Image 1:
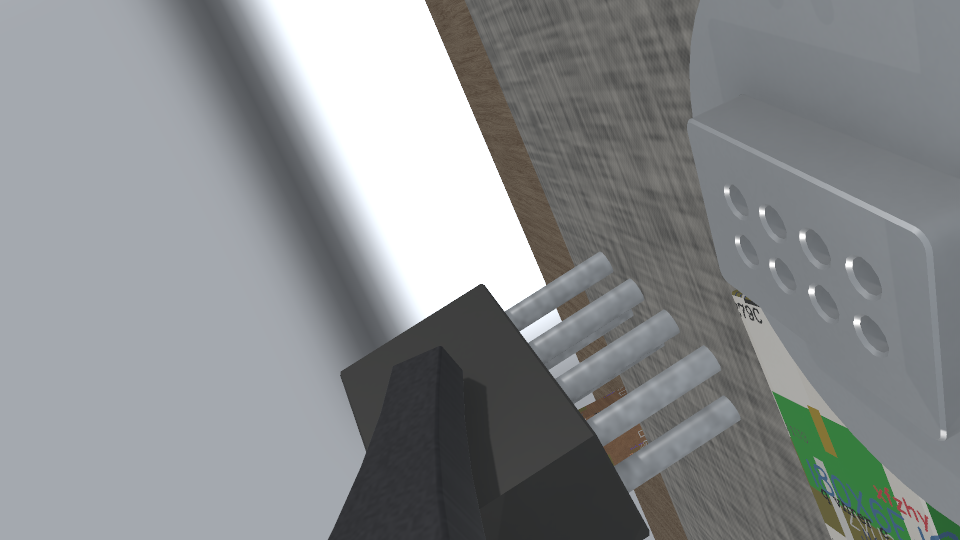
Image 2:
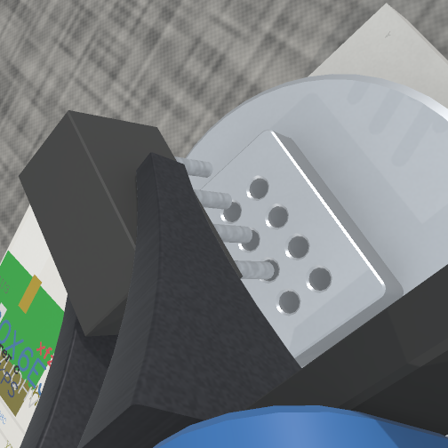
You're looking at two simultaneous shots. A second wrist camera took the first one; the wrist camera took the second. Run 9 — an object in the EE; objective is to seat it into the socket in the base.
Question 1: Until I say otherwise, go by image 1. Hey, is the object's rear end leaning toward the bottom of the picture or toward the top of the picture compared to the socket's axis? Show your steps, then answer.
Leading end at (663, 328)
20 mm back along its center line: (521, 419)
If it were straight, that would be at (513, 404)
The difference has a component of 17.8 px toward the bottom of the picture
At about 8.68 px/mm, that's 17.8 / 8.68 = 2.1 mm
Its rear end leans asin(2.1 / 20) = 6° that way, so its leading end points toward the top of the picture
=> down
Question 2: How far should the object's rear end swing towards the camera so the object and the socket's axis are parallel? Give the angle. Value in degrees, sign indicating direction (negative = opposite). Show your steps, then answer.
If it were straight, the object would be seen about 75° from end-on
It's seen about 78° from end-on
Its rear end leans 78 - 75 = 3° further from the camera, so its leading end points nearer to the camera
=> +3
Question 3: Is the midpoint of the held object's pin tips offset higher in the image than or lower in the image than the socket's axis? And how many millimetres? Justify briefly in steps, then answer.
Leading end at (663, 328), socket at (797, 263)
Gap along the axis ≈ 18.4 mm
Pushed straight in, it lands at (796, 262)
Its miss has a component of 1.4 px toward the top of the picture
Scale that way ≈ 8.39 px/mm
Offset = 1.4 / 8.39 = 0.2 mm
=> 0.2 mm higher
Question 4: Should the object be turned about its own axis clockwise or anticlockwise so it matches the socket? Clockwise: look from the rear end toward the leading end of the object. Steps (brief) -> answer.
Across its leading end, its midline runs from (649, 296) to (677, 359)
Matched to the socket, that would run from (648, 295) to (678, 360)
So it's rolled about 2° clockwise
=> anticlockwise
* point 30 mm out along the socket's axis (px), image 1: (578, 373)
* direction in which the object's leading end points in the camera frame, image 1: [0.85, -0.53, 0.06]
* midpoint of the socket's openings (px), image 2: (272, 243)
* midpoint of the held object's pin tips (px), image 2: (221, 230)
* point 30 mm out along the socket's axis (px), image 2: (184, 222)
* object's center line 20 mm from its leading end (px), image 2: (147, 225)
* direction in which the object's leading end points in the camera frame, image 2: [0.78, 0.07, 0.62]
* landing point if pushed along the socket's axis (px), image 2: (272, 242)
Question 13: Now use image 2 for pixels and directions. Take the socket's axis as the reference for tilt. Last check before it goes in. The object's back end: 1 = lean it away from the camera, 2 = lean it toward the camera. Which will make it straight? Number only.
2
